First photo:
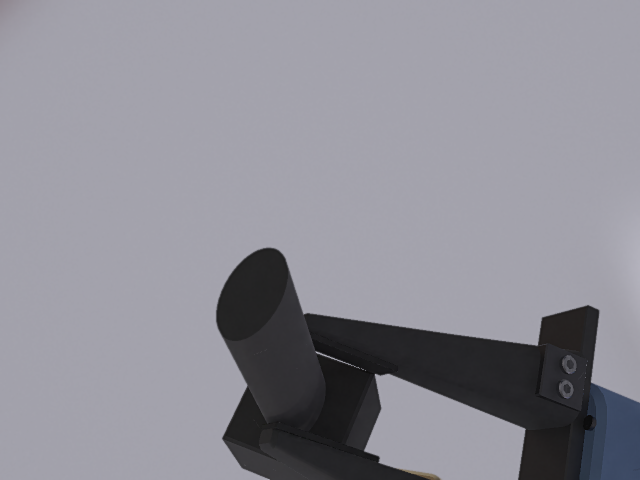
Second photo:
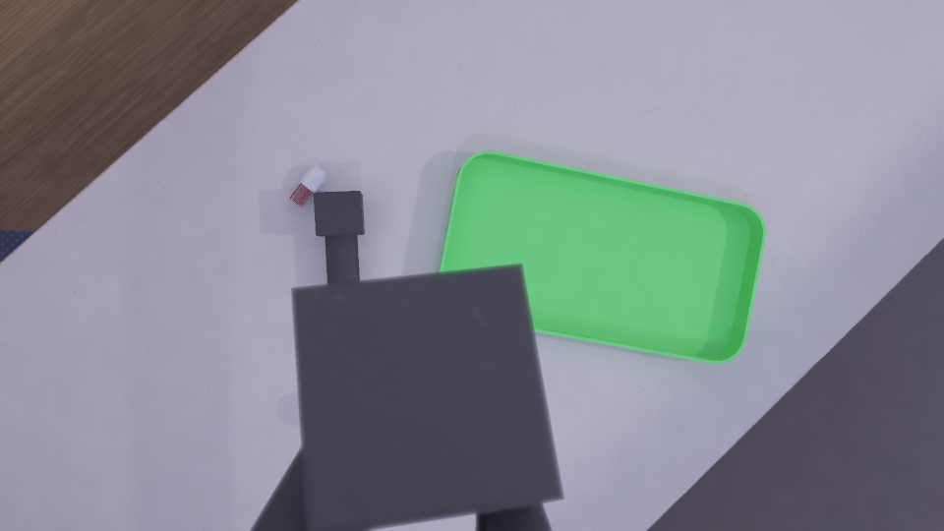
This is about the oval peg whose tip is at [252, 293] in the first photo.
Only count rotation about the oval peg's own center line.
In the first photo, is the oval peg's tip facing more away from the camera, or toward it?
toward
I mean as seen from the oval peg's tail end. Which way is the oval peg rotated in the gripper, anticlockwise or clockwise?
anticlockwise
